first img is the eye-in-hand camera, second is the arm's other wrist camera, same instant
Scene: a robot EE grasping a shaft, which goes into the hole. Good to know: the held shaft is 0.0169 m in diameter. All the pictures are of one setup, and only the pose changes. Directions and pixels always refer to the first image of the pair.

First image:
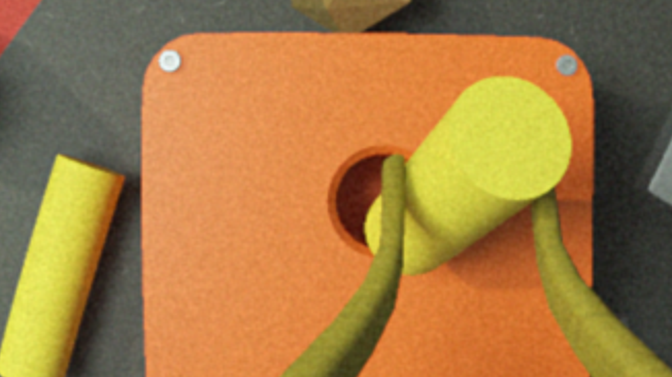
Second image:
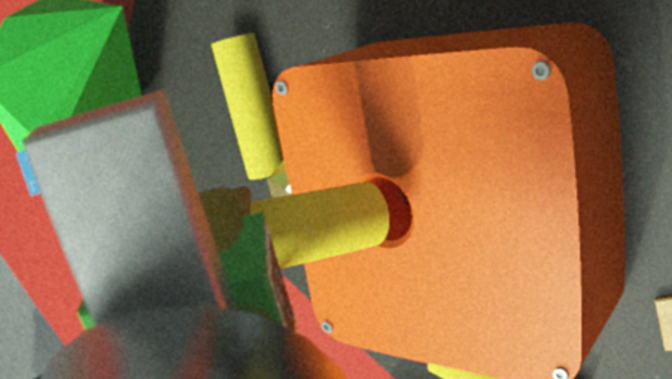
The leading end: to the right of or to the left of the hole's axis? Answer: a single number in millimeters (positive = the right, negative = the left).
4

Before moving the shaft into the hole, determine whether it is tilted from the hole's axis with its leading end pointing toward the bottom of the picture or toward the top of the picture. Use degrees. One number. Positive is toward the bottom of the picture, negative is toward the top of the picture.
16

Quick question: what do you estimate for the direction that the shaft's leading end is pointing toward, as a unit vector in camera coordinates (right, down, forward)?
[-0.27, 0.26, 0.93]

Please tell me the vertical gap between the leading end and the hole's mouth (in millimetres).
12

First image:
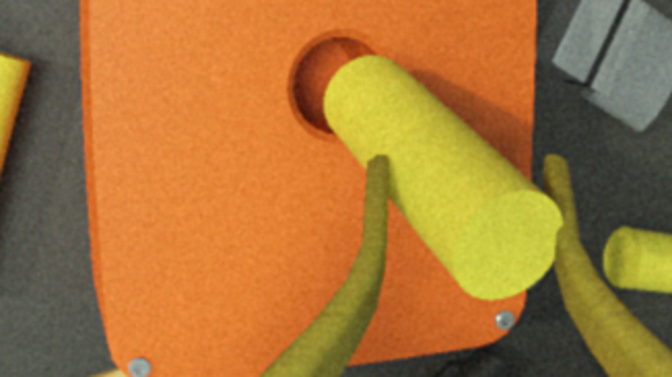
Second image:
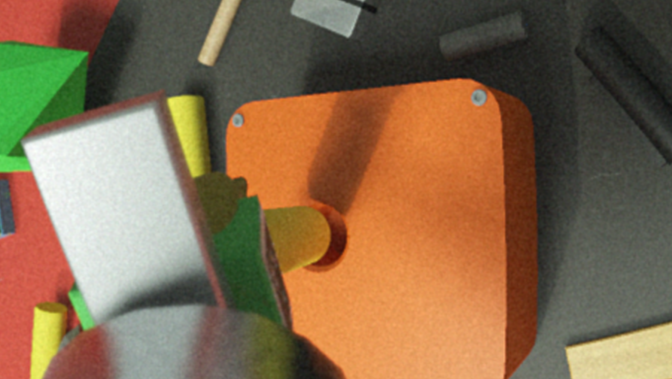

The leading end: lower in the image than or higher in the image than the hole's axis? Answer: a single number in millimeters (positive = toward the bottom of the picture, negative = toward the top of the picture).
1

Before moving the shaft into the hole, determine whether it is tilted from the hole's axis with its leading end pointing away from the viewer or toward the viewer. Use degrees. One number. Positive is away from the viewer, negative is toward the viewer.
-6

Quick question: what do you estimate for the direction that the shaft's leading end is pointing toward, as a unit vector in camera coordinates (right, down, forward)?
[-0.41, -0.46, 0.79]

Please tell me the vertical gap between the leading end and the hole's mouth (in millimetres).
11

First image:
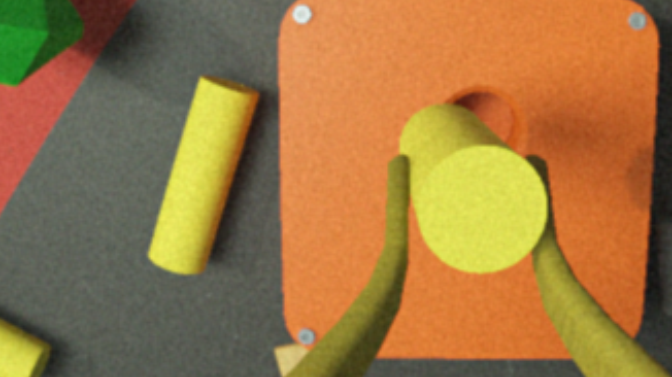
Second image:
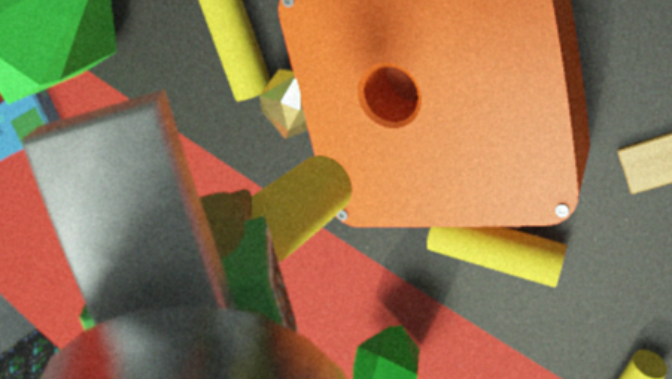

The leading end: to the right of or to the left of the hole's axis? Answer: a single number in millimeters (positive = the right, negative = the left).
-10

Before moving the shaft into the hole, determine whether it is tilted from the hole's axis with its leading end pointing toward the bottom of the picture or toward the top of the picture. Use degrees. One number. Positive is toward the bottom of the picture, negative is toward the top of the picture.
0

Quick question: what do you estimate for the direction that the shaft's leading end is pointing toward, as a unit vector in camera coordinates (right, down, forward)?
[-0.09, -0.21, 0.97]

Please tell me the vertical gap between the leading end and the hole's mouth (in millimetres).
46

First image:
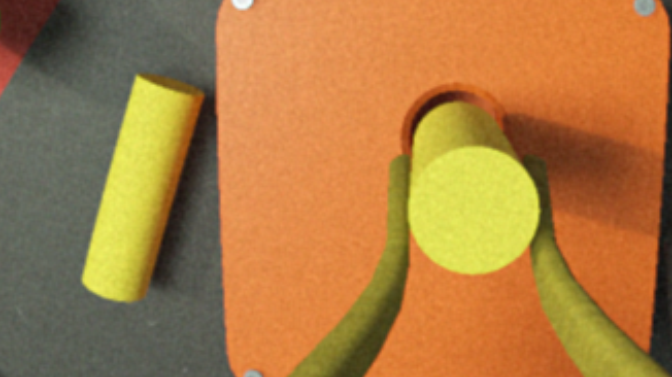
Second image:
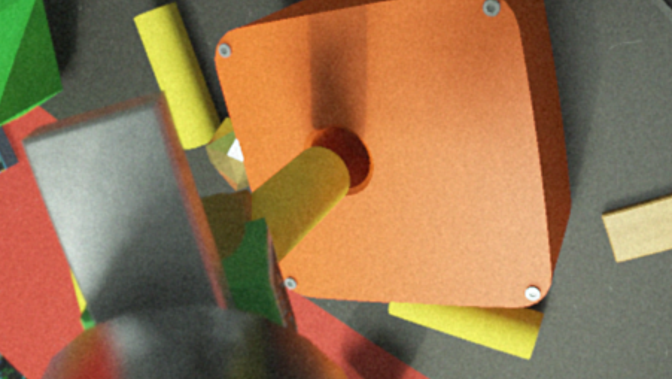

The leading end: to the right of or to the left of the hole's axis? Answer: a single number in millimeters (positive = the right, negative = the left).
0

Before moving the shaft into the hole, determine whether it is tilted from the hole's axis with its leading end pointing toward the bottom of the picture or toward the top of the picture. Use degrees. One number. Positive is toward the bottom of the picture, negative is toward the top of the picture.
0

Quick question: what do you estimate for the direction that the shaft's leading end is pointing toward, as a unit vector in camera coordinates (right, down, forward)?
[-0.02, -0.21, 0.98]

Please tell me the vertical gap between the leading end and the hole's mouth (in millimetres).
10

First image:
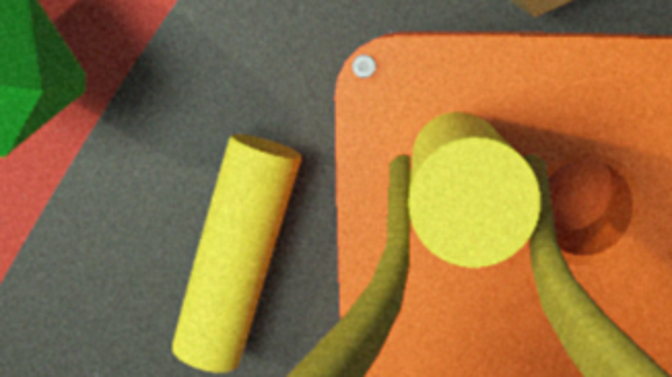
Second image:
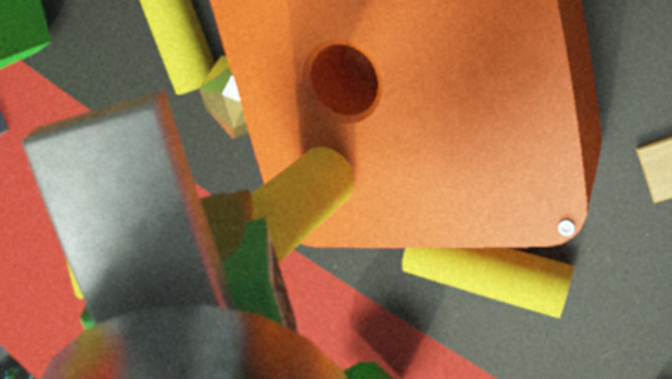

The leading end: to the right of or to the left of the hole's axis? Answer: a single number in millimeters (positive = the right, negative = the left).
-25

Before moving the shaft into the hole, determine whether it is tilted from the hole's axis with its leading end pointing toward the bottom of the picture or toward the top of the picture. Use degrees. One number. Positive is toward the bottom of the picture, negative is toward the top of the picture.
2

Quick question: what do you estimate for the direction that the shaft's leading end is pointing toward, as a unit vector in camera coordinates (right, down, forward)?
[-0.02, -0.16, 0.99]

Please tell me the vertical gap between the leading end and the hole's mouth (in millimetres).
1
